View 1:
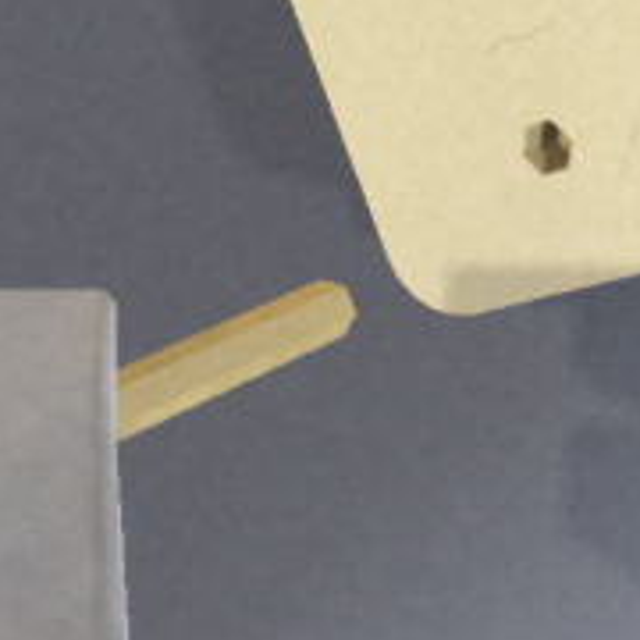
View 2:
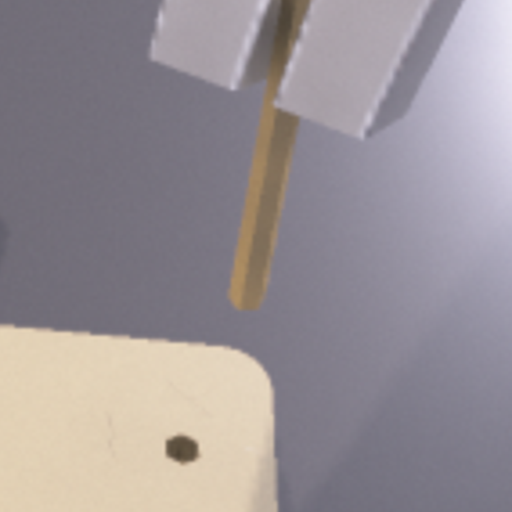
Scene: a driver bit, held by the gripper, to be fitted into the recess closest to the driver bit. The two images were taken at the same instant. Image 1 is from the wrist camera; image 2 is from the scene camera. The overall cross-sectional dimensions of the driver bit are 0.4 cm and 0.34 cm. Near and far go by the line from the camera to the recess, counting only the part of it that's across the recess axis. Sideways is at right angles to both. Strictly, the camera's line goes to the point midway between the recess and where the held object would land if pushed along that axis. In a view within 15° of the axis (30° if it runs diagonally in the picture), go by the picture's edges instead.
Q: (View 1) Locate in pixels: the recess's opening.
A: [547, 147]
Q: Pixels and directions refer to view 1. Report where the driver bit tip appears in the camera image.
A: [334, 306]
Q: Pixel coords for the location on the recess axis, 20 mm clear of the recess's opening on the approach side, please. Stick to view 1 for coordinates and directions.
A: [402, 232]
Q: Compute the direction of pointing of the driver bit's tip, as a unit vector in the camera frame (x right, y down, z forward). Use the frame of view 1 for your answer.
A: [0.63, -0.30, 0.71]
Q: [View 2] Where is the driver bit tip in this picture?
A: [246, 298]
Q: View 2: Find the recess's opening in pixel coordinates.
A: [182, 449]
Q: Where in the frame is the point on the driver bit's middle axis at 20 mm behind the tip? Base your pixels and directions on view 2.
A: [268, 181]
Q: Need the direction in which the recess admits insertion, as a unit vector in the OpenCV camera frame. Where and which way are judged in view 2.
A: [-0.04, 0.63, 0.78]
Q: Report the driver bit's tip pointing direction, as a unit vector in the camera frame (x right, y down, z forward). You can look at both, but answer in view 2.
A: [0.03, 0.62, 0.78]
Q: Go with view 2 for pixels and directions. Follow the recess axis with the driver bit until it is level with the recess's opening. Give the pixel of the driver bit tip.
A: [200, 453]
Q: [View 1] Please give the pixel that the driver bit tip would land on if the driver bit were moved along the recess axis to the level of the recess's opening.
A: [552, 175]
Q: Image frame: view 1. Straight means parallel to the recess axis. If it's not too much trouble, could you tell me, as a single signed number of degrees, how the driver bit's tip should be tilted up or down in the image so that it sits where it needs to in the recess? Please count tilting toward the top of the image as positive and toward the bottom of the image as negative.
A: +4°
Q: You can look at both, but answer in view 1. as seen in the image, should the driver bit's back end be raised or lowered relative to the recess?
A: it should be lowered.
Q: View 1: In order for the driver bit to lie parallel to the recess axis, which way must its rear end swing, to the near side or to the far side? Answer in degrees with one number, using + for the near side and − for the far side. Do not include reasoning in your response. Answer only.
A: 0
